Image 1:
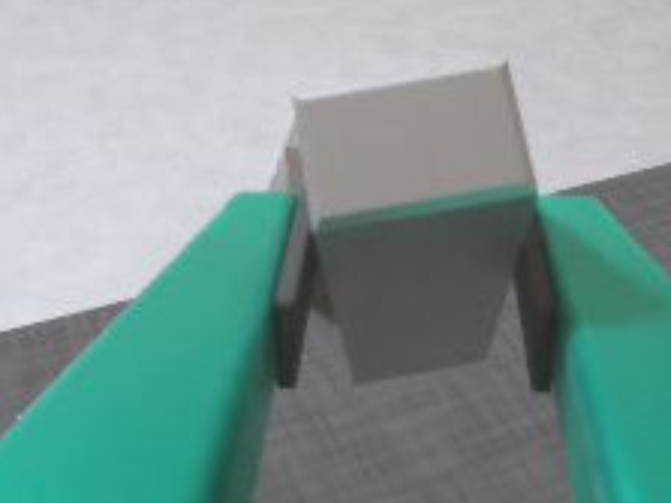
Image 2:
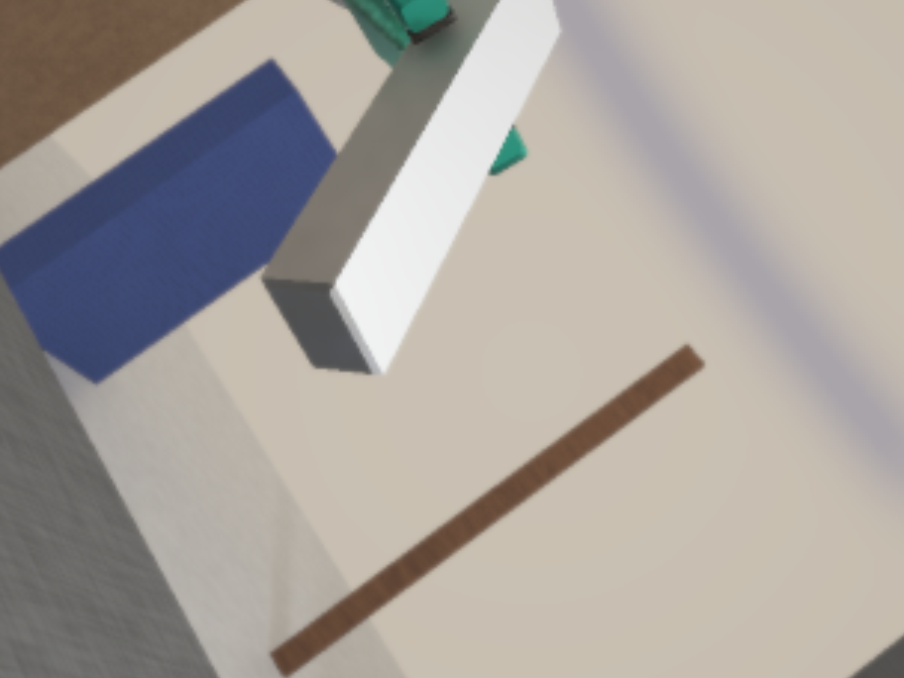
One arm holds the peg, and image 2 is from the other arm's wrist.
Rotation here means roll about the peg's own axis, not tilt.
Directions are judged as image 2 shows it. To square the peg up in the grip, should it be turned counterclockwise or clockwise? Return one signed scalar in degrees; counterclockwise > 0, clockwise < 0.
11
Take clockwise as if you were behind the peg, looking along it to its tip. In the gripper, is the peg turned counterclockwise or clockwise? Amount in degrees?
counterclockwise, 11 degrees
